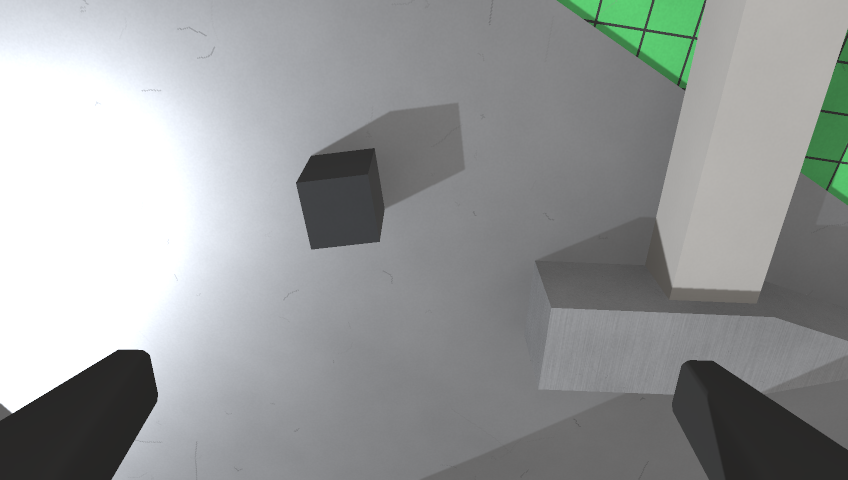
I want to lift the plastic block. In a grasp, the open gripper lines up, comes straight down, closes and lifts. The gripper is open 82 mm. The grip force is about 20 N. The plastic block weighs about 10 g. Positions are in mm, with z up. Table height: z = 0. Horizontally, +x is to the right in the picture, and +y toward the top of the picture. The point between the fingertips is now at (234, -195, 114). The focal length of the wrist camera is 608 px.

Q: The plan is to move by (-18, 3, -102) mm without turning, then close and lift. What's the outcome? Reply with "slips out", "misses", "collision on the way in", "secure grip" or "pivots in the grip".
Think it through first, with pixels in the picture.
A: Open fingertips: (229, 156) and (496, 162)
Their height above the table: 12 mm
Way in: clear.
The fingers overlap it by 14 mm from their tips.
Width at the pads: 20 mm
Once gripped, the pads press on it head-on.
Weight: about 10 g
Center of mass: (343, 197), 10 mm horizontally from the middle of where it's gripped
The pads can hold that.
Answer: secure grip

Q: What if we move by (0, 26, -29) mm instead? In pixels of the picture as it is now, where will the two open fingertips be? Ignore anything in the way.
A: (190, 160) and (642, 170)

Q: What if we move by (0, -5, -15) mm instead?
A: (192, 347) and (640, 355)
